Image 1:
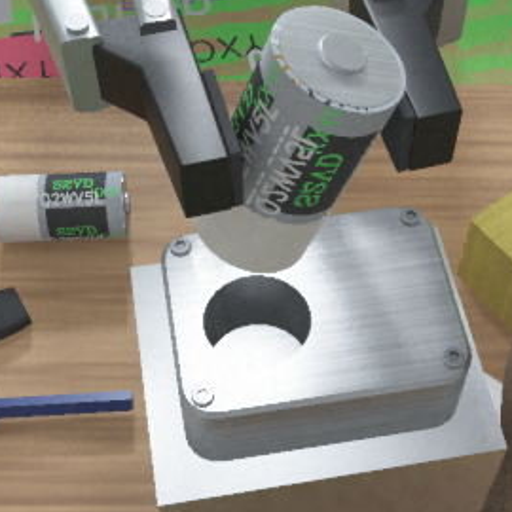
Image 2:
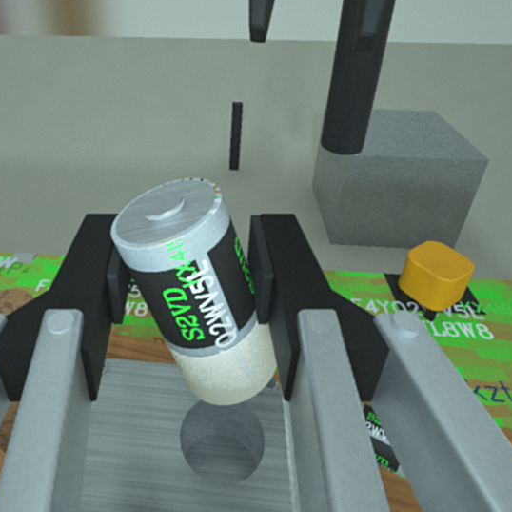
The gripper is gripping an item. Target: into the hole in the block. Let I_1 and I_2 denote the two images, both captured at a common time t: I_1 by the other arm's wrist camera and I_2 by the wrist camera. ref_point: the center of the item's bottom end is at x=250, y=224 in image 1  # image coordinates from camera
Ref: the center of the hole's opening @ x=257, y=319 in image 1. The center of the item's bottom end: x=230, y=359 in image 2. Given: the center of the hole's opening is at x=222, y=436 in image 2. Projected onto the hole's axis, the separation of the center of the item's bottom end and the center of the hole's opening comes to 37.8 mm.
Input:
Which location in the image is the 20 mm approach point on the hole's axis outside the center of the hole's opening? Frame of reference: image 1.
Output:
x=256, y=272
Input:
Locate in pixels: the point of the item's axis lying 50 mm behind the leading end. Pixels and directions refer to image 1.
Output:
x=341, y=57
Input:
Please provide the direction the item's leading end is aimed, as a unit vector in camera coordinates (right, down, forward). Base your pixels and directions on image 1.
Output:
[-0.37, 0.54, 0.76]
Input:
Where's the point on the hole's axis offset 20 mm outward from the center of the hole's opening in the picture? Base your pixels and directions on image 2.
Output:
x=224, y=398
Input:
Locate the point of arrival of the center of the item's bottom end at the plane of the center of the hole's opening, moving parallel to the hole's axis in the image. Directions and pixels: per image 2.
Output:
x=225, y=437
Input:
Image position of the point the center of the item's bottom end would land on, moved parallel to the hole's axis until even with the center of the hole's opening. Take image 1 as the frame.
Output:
x=253, y=319
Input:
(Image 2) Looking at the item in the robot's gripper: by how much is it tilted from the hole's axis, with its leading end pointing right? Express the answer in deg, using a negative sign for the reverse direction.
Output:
20
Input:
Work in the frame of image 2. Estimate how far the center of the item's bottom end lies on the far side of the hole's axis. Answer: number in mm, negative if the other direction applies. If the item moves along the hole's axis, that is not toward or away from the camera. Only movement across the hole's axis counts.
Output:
-0.2
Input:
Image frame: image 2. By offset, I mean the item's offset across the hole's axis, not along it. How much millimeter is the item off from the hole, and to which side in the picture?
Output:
0.9 mm to the right
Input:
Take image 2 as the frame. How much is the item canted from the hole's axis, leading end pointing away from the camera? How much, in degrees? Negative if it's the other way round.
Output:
-1
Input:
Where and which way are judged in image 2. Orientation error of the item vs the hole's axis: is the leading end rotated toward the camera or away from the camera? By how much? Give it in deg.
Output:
Toward, 1 degree
